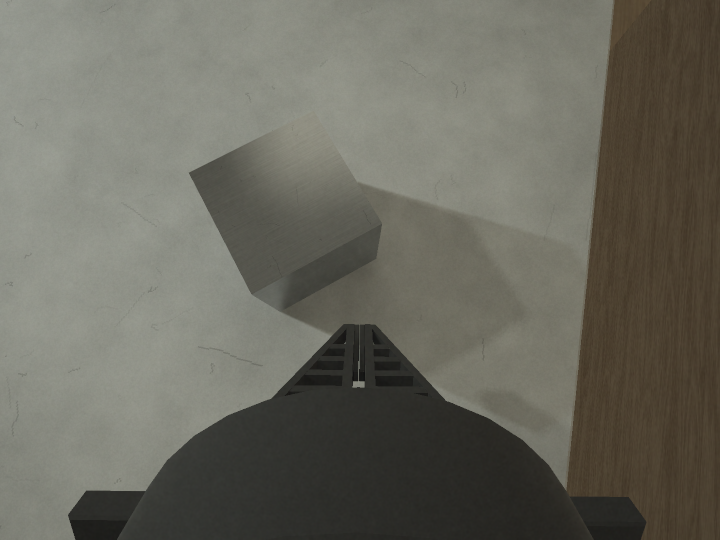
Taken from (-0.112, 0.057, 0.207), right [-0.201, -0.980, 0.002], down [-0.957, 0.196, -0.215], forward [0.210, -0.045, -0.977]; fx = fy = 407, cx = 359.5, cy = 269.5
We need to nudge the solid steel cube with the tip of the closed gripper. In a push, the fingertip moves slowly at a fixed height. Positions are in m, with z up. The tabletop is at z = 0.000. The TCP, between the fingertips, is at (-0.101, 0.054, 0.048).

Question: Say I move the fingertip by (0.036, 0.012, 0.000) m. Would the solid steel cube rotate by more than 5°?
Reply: No.
